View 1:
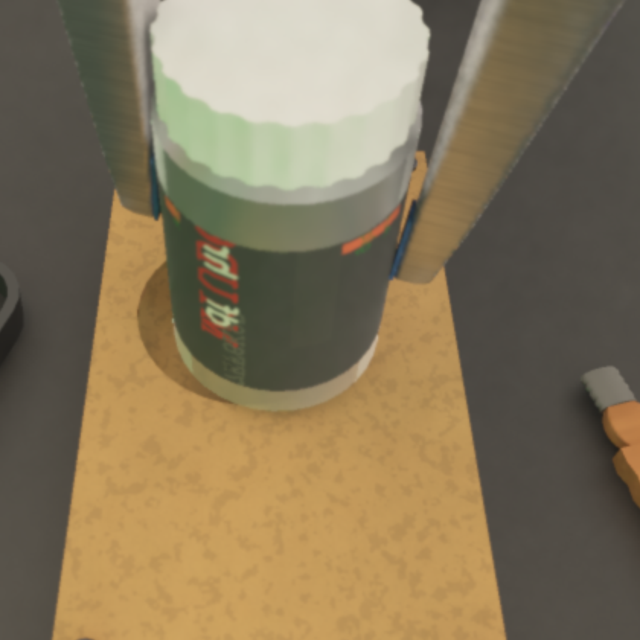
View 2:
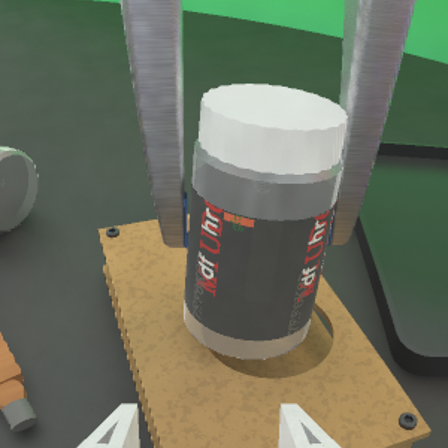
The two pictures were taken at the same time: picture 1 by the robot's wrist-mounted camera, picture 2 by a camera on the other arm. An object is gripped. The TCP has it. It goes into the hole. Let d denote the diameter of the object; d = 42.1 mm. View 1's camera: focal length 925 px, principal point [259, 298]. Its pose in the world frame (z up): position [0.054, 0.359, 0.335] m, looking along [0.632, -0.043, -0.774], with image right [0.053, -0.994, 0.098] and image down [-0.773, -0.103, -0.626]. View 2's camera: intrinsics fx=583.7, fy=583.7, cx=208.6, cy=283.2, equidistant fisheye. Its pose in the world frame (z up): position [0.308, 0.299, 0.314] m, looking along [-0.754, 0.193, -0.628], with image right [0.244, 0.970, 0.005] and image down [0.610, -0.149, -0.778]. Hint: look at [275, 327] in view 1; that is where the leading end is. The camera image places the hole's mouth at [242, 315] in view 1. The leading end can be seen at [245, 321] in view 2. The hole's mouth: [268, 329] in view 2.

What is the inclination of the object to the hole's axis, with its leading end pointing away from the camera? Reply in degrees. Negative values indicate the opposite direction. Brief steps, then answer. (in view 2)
Leading end at [245, 321]
50 mm back along its center line: [264, 186]
If it were straight, that would be at [253, 190]
The difference has a component of 6.1 px further from the camera
At about 1.7 px/mm, that's 6.1 / 1.7 = 3.6 mm
Its top leans asin(3.6 / 50) = 4° that way, so its leading end points nearer to the camera
Final answer: -4
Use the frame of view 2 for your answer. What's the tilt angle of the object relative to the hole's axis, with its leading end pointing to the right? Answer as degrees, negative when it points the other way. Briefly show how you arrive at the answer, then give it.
Leading end at [245, 321]
50 mm back along its center line: [264, 186]
If it were straight, that would be at [253, 190]
The difference has a component of 10.7 px to the right
At about 3.49 px/mm, that's 10.7 / 3.49 = 3.1 mm
Its top leans asin(3.1 / 50) = 4° that way, so its leading end points to the left
Final answer: -4
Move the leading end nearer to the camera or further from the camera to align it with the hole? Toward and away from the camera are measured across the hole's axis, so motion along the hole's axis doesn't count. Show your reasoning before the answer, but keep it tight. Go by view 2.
View 2: leading end at [245, 321], hole at [268, 329]
View 1: leading end at [275, 327], hole at [242, 315]
Let g be the gap along the axis, d the offset away from view 2's camera, and s the offset to the right in view 2
s ≈ -7.9 mm
In view 2 it looks 2.0 mm out along the axis: 0.73 g + 0.68 d + 0.02 s = 2.0
In view 1 it looks -1.5 mm out along the axis: 0.62 g - 0.75 d + 0.25 s = -1.5
Solving: g = 2.0 mm, d = 1.0 mm
Final answer: nearer
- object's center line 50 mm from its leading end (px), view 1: [284, 154]
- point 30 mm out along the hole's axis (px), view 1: [256, 218]
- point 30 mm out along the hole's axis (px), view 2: [275, 257]
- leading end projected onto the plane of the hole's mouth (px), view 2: [245, 325]
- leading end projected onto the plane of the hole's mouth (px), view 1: [274, 333]
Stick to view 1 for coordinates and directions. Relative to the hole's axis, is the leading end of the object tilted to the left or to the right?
right
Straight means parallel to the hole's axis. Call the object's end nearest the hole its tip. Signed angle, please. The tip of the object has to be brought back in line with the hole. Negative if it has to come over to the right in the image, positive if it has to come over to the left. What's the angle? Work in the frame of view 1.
5°
